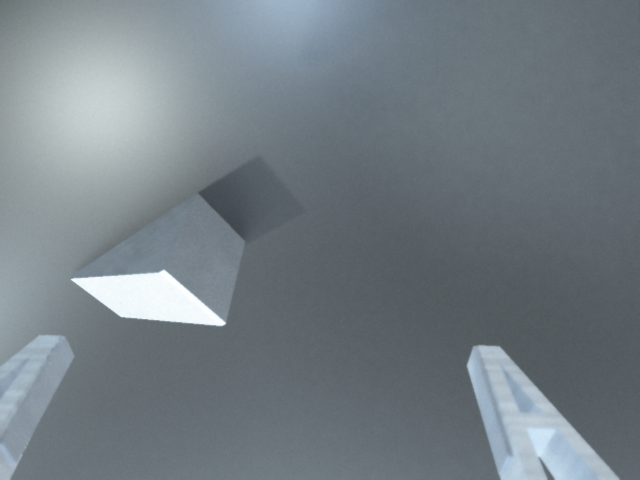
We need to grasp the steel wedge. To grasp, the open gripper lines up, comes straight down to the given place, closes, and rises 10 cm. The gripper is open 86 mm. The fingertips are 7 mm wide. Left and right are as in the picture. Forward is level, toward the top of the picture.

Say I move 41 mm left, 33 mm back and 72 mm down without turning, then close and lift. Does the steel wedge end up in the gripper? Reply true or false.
false

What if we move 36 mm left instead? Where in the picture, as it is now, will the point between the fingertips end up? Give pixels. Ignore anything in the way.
(101, 348)

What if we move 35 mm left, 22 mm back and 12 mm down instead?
(147, 368)

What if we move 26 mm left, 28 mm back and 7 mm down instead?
(180, 396)

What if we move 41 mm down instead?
(284, 236)

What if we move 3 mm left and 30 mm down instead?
(269, 261)

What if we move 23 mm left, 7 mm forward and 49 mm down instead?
(204, 201)

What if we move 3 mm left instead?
(258, 350)

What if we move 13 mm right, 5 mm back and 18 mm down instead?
(329, 306)
